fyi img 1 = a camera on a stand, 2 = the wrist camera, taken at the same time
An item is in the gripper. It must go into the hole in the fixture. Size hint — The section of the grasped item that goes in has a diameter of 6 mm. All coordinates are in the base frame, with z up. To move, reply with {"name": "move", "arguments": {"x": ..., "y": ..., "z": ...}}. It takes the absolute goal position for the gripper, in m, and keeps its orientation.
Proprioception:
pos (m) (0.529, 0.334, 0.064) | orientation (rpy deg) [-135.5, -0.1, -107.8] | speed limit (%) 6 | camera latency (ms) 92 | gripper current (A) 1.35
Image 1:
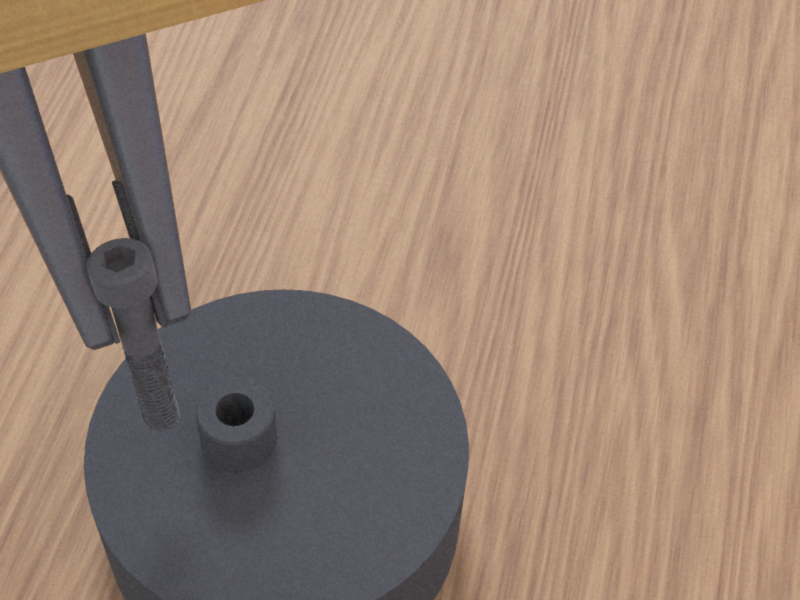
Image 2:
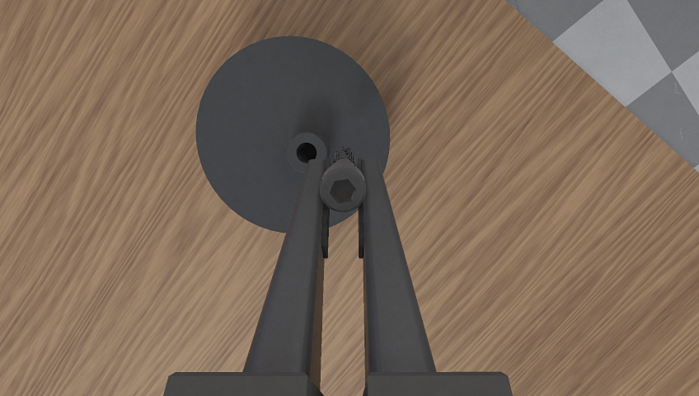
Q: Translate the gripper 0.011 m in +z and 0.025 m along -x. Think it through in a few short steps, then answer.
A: Now at (0.529, 0.334, 0.064)
Move by (-0.025, 0.000, 0.011)
x: 0.529 - 0.025 = 0.504
y: 0.334 + 0.000 = 0.334
z: 0.064 + 0.011 = 0.075
=> {"name": "move", "arguments": {"x": 0.504, "y": 0.334, "z": 0.075}}
